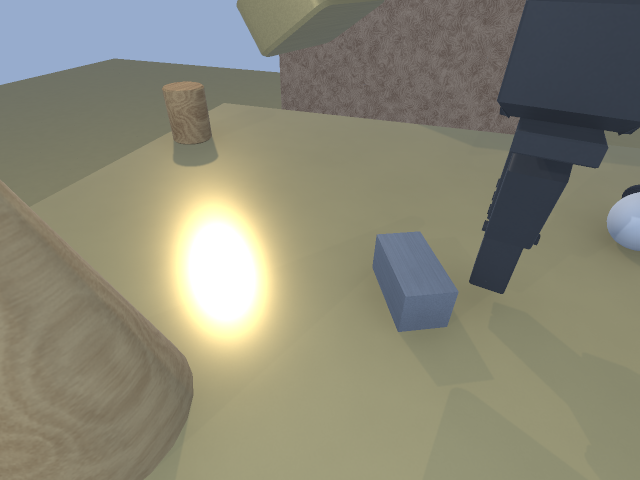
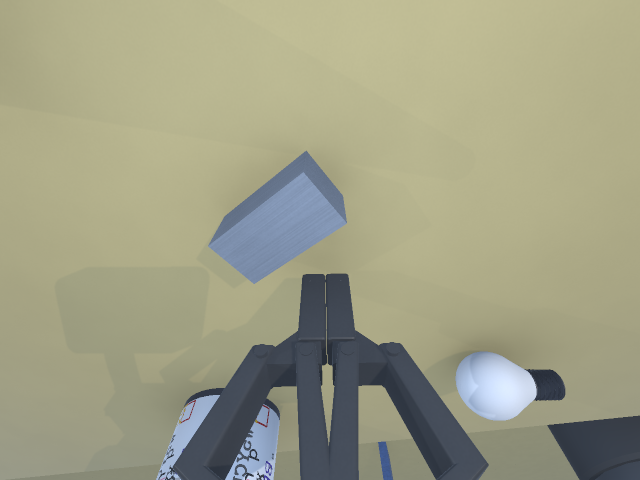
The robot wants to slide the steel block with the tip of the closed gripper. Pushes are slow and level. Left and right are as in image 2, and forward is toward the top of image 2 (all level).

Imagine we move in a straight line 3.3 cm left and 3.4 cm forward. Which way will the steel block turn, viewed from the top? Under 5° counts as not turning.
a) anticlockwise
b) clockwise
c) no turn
b

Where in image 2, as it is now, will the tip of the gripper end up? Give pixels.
(245, 223)

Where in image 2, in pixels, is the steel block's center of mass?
(279, 219)

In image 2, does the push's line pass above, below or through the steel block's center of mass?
Below it
